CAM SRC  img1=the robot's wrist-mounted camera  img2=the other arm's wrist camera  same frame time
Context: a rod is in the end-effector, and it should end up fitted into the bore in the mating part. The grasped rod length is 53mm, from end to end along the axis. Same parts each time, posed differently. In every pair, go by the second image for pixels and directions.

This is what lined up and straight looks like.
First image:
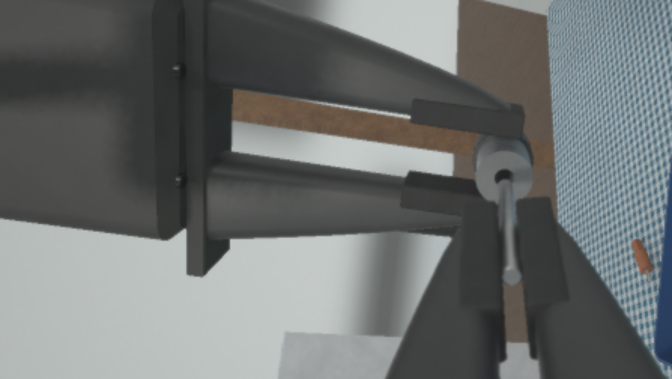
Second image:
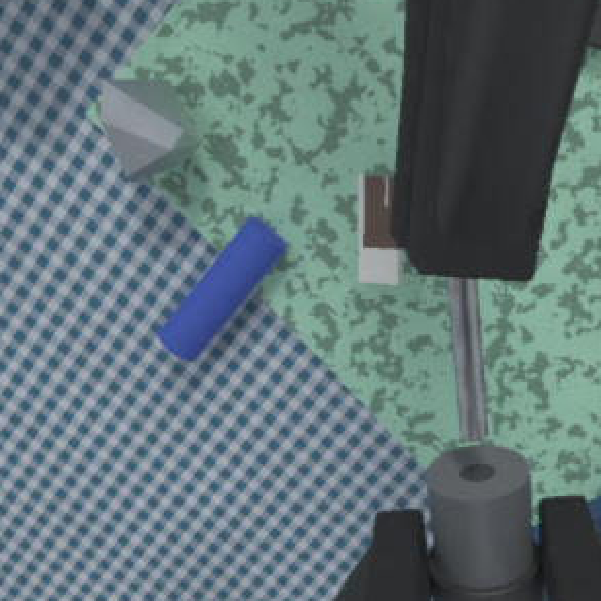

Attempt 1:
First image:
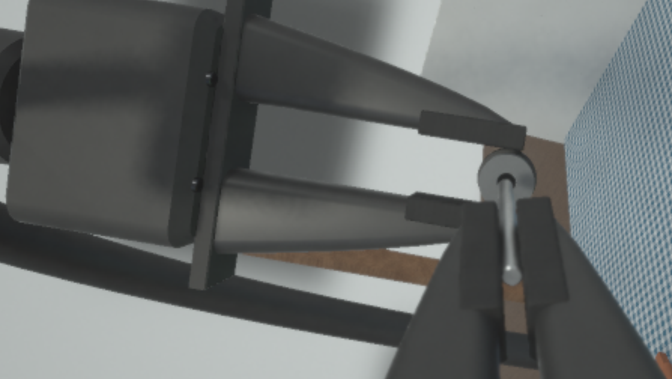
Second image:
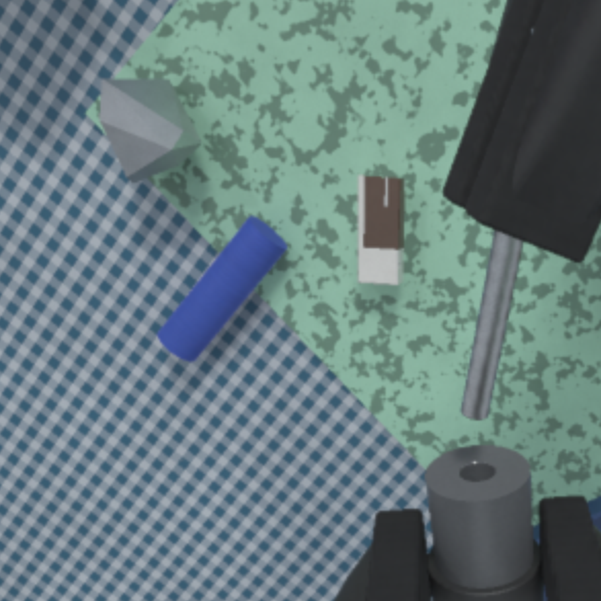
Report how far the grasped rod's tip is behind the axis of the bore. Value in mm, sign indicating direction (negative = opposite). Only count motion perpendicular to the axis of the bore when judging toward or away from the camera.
-0.2
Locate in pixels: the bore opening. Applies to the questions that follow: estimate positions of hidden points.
[477, 471]
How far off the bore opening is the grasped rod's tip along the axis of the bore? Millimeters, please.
10.5 mm

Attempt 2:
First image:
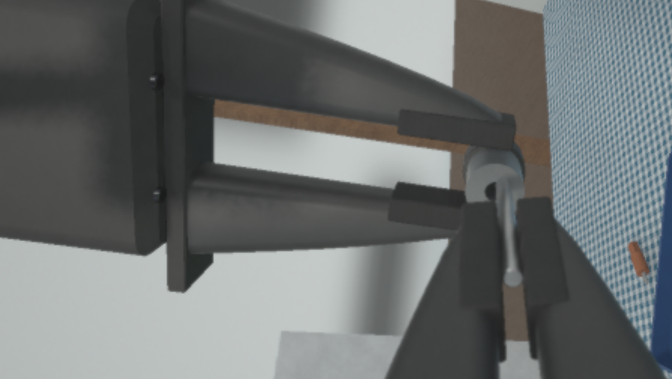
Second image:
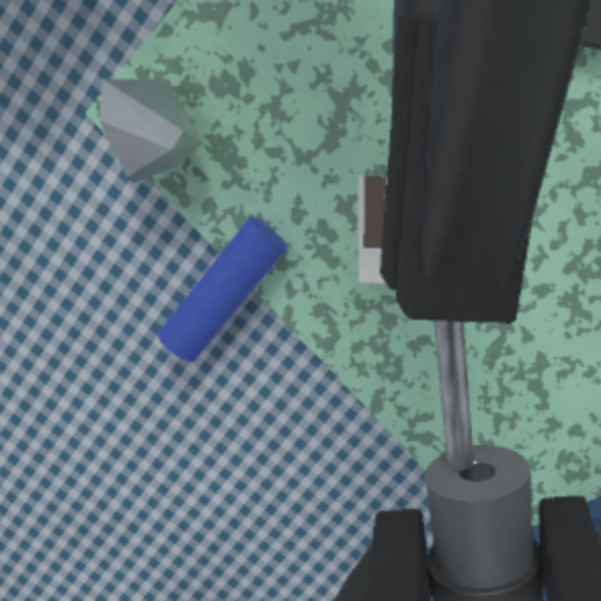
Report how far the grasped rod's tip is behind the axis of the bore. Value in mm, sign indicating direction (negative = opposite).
2.0
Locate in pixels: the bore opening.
[477, 471]
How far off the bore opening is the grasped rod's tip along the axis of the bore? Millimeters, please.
0.2 mm
